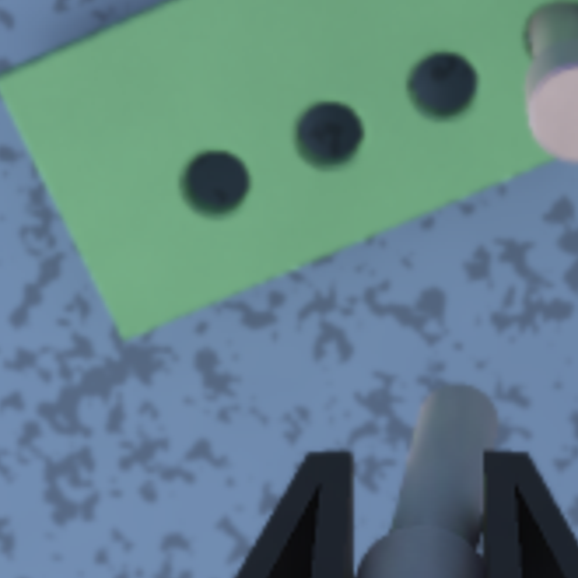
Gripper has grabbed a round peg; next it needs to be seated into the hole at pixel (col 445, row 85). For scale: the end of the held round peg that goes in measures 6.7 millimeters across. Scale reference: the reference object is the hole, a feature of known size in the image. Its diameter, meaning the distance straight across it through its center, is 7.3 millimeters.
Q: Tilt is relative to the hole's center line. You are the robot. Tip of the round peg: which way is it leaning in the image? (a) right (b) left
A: a
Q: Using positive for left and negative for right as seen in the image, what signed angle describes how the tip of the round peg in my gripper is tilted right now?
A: -5°
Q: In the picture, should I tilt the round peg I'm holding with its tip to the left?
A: Yes
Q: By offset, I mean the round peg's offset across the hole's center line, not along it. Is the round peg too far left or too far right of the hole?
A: right
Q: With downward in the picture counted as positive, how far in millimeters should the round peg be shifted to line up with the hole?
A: -13 mm
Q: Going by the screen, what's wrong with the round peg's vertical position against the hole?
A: It's low
